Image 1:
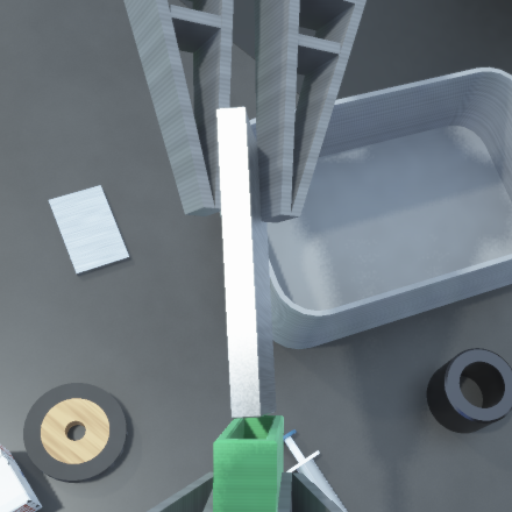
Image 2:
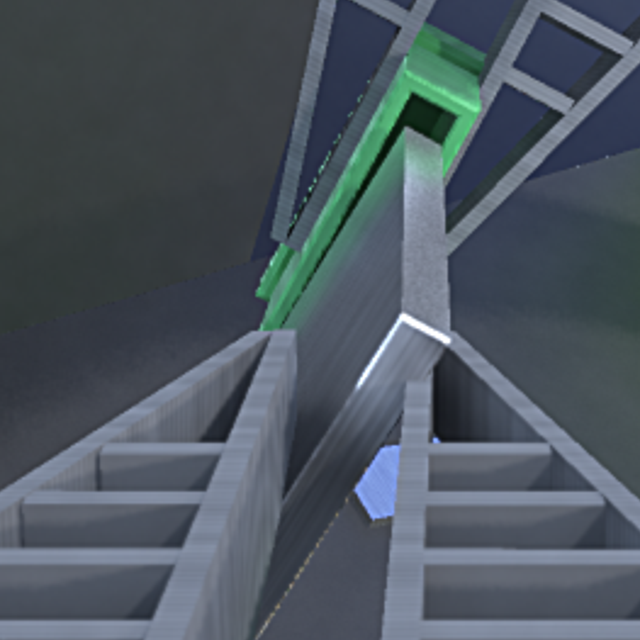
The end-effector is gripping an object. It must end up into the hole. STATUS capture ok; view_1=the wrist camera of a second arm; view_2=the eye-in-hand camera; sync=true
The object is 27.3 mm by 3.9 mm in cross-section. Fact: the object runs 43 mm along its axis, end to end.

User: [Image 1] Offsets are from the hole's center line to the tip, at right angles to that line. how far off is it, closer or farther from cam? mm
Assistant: farther, 2 mm

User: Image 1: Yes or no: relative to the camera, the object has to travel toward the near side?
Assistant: Yes

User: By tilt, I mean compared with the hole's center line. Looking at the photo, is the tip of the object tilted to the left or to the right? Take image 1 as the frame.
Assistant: To the right.

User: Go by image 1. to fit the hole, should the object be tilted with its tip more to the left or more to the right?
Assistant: left

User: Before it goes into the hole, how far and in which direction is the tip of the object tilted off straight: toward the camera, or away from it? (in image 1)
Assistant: 5° toward the camera
